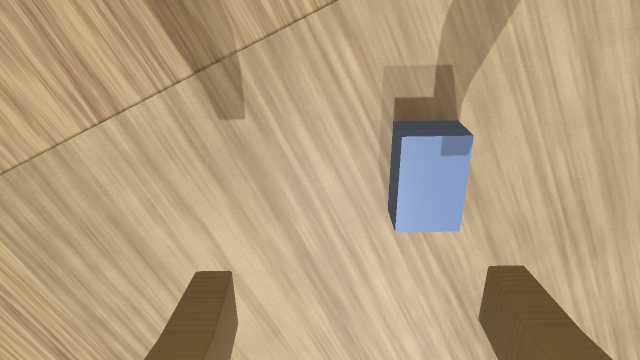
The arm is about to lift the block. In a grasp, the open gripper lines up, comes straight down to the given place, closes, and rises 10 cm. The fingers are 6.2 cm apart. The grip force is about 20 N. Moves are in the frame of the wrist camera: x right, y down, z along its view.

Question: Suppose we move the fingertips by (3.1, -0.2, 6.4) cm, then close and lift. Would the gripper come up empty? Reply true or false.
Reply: true
